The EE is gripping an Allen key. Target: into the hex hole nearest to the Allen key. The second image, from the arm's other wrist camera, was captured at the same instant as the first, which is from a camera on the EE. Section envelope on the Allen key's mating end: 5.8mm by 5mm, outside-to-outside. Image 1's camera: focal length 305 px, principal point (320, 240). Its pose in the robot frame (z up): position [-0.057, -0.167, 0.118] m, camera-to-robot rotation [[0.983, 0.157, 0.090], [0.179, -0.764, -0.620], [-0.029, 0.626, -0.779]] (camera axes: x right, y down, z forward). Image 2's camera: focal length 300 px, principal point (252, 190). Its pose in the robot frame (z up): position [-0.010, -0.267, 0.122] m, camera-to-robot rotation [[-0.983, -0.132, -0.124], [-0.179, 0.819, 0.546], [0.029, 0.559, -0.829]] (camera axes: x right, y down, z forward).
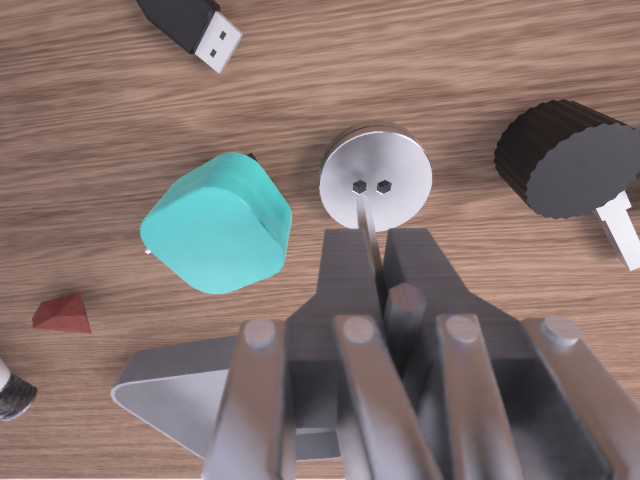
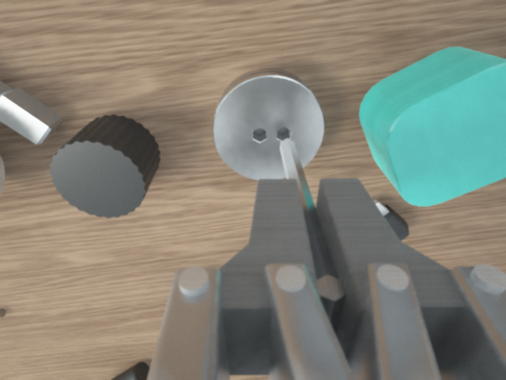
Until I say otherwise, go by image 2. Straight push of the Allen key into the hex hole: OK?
Yes. It's lined up and straight, so guide it straight in.
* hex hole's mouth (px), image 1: (359, 187)
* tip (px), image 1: (361, 200)
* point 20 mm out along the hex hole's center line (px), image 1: (364, 216)
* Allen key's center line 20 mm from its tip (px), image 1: (366, 233)
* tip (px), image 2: (286, 145)
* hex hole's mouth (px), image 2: (283, 134)
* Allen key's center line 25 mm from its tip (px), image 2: (296, 181)
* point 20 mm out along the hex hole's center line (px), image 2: (290, 158)
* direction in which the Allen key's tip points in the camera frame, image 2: [-0.03, -0.56, 0.83]
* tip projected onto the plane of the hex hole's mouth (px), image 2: (283, 134)
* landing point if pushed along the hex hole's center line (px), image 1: (359, 187)
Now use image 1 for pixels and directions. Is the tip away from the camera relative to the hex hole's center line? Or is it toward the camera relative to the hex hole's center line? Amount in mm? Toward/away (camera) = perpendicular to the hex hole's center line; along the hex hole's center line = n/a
0.1 mm away
